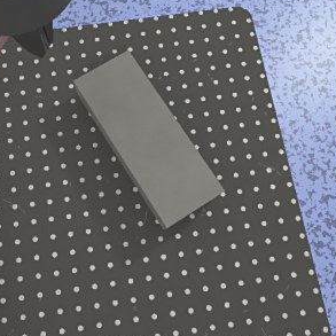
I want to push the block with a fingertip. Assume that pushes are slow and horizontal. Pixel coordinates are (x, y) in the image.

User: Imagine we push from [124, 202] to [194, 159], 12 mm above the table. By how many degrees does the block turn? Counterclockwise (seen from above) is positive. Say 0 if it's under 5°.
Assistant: 41

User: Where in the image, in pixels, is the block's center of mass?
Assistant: [145, 139]

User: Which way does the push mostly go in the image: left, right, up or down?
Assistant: right
